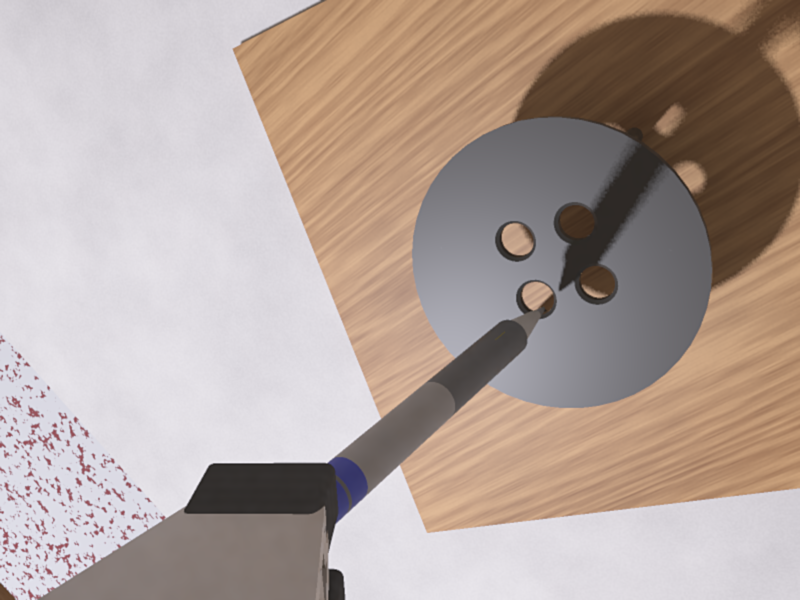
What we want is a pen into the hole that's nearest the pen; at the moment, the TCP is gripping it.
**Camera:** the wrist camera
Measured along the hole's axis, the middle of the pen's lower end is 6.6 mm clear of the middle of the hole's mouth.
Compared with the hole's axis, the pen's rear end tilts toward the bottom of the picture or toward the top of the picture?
down
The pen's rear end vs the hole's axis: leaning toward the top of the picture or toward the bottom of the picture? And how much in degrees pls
down, 2.4 degrees
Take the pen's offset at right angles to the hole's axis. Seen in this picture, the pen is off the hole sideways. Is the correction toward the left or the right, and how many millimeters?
Toward the left, 3.7 mm
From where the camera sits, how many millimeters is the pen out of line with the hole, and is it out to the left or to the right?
3.7 mm, to the right
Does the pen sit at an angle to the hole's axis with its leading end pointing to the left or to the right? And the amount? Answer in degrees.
right, 8.1 degrees
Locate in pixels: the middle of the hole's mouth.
(536, 299)
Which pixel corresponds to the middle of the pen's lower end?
(543, 308)
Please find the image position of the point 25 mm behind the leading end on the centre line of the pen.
(502, 344)
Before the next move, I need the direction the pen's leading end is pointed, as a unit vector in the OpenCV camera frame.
[0.53, -0.33, 0.78]
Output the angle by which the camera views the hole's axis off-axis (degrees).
24.0 degrees
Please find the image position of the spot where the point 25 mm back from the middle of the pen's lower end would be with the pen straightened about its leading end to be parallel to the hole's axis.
(516, 342)
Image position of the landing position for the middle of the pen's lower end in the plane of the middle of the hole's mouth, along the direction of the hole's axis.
(549, 300)
